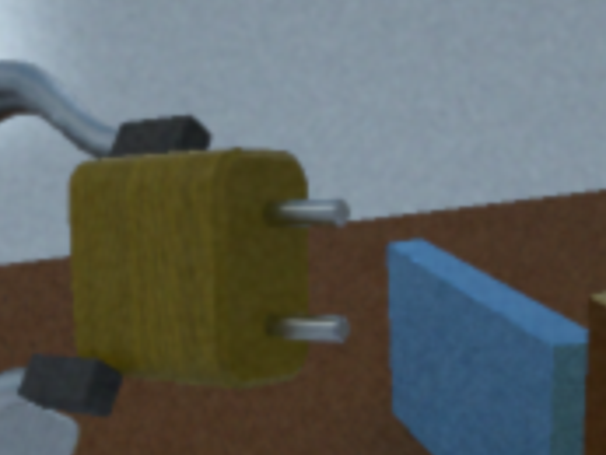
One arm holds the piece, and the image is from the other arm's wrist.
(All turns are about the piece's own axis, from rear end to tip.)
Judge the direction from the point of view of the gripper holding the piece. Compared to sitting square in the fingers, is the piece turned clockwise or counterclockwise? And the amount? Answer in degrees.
clockwise, 31 degrees

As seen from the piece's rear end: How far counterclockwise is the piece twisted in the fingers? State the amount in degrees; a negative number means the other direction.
-31
